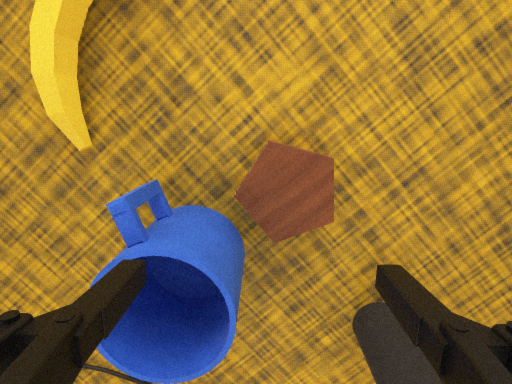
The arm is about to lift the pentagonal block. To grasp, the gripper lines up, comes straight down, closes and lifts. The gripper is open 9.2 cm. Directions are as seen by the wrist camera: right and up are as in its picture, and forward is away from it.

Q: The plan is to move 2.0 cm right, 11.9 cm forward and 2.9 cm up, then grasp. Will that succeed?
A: Yes

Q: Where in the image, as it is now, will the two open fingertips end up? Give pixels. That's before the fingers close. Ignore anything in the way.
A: (225, 195) and (342, 197)
